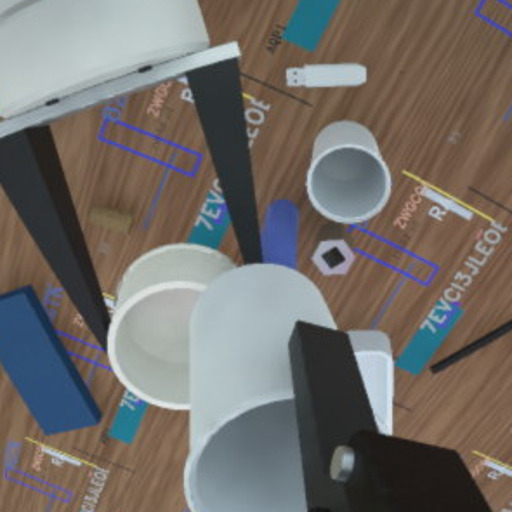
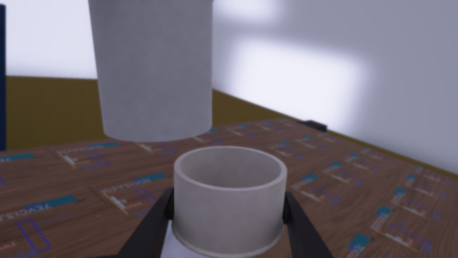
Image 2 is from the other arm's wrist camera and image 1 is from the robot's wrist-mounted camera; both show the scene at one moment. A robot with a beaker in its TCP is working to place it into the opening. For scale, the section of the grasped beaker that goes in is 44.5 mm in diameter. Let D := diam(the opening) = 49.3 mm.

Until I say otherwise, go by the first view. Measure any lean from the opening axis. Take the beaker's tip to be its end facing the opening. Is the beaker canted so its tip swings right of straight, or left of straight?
Left
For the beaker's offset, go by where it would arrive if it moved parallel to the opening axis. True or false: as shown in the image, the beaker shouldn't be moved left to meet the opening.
False
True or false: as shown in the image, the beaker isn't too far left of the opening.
True
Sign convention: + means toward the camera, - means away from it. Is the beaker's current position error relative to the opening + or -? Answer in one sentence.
The error is +.
